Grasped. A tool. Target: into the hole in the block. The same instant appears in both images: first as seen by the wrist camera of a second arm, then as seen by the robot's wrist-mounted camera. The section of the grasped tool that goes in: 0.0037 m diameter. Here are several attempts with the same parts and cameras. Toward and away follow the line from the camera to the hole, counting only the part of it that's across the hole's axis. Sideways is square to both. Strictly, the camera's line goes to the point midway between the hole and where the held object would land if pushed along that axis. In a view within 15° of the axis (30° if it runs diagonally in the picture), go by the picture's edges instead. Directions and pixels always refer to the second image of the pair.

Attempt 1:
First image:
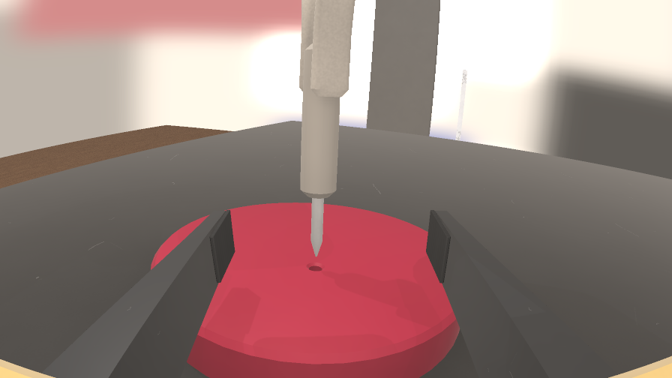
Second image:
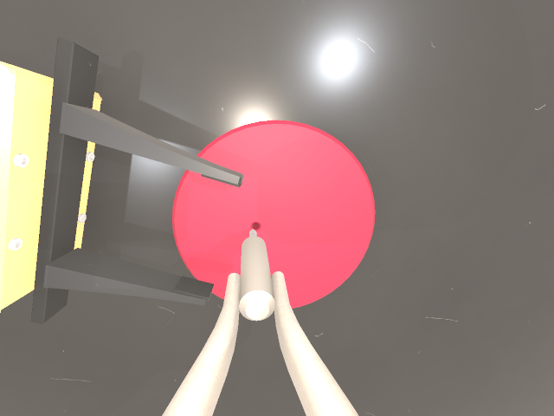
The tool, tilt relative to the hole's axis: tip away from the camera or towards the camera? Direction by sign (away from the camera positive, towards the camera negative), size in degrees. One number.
1
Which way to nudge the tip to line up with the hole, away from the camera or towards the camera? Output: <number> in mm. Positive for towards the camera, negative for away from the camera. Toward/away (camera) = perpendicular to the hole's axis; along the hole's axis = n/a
-0.5
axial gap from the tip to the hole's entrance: 4.9 mm

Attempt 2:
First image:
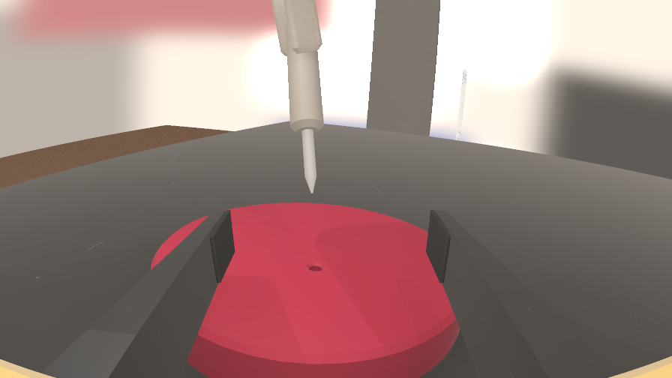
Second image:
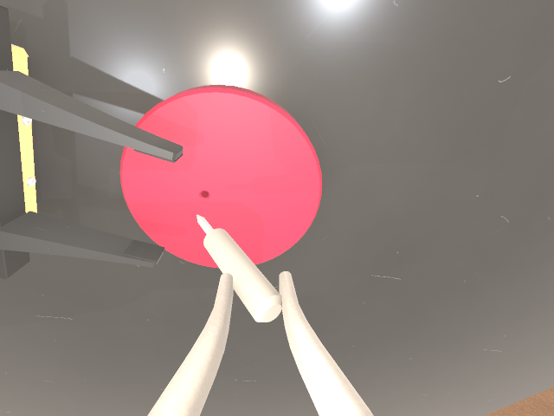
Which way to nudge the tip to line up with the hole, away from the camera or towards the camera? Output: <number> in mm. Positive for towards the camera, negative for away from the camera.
-2.5
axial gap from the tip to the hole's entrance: 25.9 mm

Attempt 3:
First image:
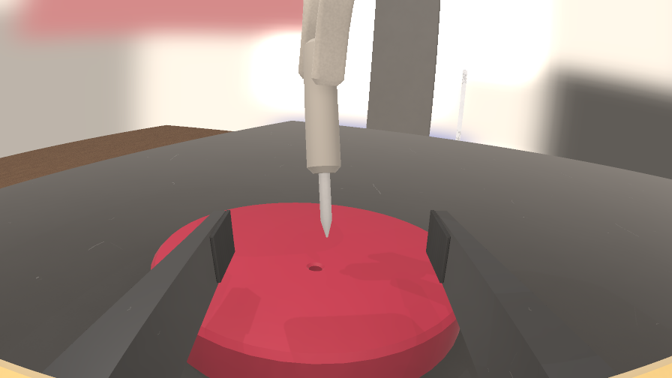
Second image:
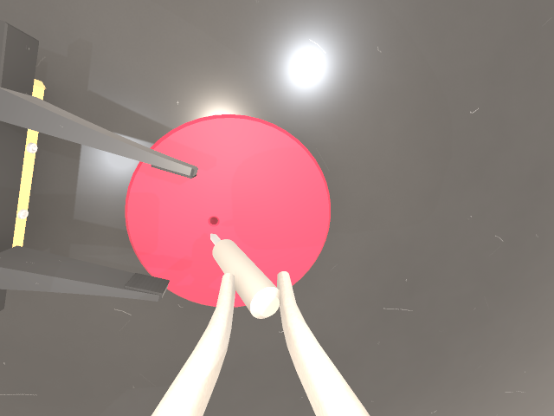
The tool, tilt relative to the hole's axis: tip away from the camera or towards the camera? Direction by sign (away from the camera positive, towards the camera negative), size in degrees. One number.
4
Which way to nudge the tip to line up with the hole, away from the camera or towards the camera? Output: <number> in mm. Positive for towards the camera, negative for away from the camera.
3.1
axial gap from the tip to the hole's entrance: 11.2 mm

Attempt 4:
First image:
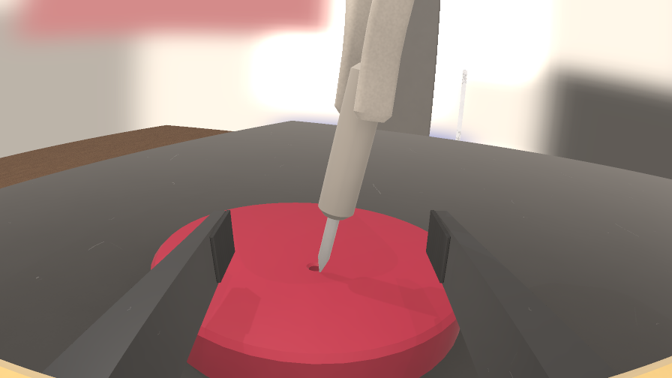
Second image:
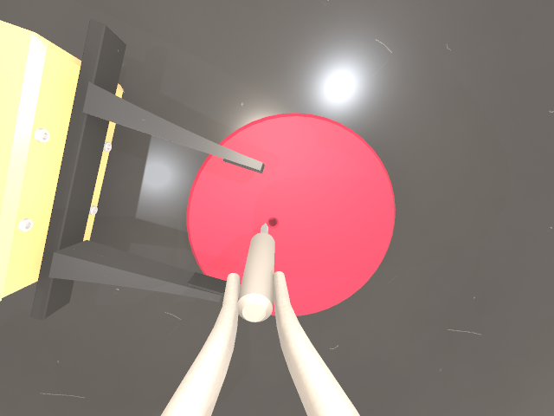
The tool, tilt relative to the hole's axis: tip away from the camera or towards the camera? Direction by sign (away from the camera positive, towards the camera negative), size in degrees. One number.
-7
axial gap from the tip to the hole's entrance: 0.2 mm
